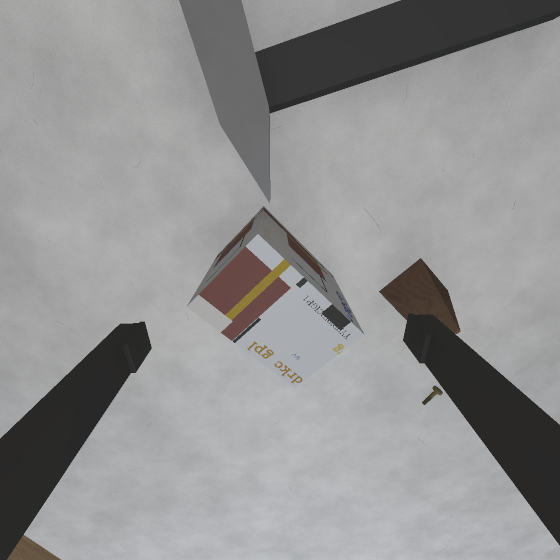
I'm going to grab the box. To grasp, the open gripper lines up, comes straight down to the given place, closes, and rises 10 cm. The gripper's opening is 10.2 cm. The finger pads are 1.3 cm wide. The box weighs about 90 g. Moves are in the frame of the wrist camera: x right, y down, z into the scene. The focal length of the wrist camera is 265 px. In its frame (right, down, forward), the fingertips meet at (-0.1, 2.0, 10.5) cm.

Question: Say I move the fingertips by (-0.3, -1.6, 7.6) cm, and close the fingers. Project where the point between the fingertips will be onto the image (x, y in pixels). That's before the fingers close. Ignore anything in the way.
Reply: (274, 286)

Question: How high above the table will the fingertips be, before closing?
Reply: 4.0 cm

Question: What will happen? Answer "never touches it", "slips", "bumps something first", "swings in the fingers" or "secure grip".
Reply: secure grip
